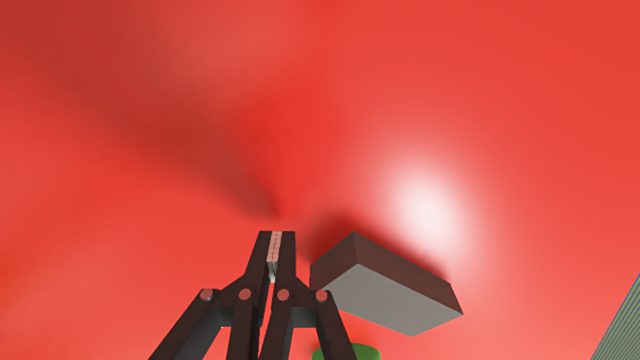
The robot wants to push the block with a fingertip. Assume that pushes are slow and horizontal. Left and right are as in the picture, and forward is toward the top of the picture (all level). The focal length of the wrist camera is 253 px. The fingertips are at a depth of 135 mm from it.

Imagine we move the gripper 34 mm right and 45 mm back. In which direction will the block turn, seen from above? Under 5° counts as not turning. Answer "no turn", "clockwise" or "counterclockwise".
counterclockwise

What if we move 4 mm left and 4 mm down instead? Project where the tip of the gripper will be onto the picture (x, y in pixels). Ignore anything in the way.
(272, 236)

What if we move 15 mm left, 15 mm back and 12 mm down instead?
(258, 241)

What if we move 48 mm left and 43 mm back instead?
(210, 286)
